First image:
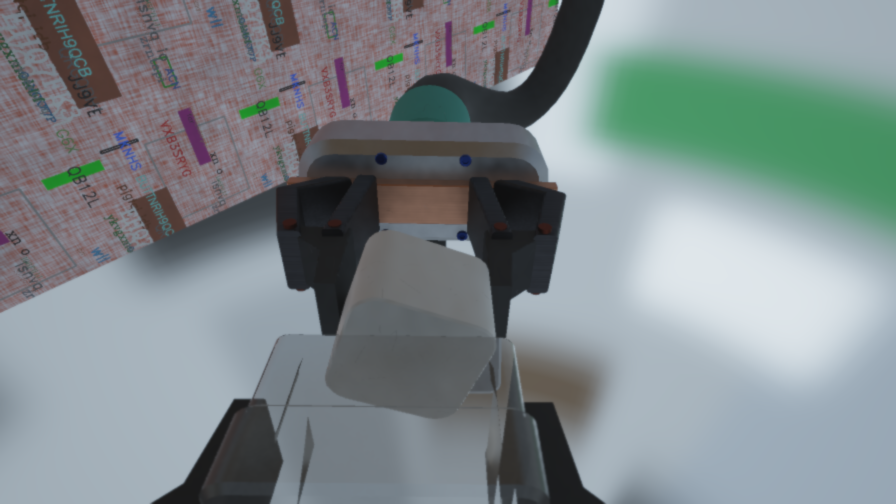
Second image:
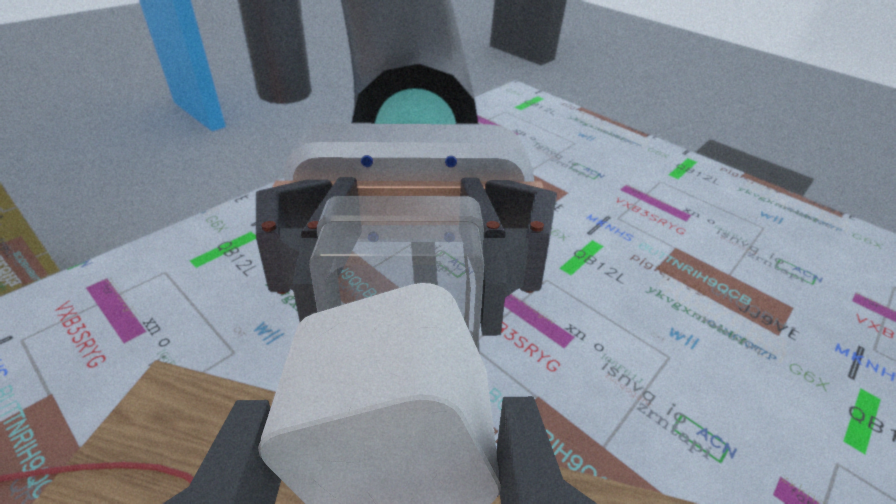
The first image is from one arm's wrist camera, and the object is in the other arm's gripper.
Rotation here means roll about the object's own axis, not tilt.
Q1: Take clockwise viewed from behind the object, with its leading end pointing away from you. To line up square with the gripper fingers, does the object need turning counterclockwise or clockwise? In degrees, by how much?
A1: 20.2° clockwise
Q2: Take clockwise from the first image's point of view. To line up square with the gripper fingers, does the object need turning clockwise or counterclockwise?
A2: Counterclockwise
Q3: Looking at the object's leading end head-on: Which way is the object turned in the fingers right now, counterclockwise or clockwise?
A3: Clockwise
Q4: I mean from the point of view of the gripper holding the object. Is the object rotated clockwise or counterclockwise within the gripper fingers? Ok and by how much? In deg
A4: 20.2° counterclockwise
